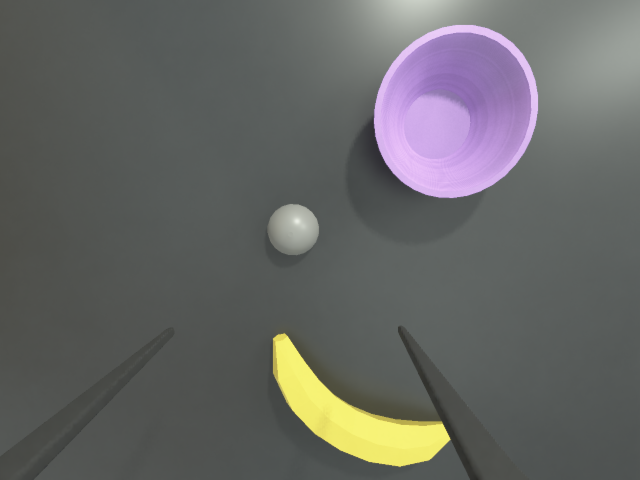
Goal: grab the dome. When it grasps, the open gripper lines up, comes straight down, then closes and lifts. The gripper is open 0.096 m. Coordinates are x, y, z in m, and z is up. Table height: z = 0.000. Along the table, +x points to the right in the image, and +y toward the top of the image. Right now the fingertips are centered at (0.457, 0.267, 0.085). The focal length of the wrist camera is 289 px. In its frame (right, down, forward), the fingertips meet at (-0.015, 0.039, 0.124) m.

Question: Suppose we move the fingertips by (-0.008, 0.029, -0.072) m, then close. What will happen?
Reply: It slips out of the fingers as they lift.

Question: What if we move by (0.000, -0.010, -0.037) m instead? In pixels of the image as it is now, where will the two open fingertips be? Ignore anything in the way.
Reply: (209, 313) and (380, 311)

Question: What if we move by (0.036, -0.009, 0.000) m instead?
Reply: (259, 351) and (481, 349)
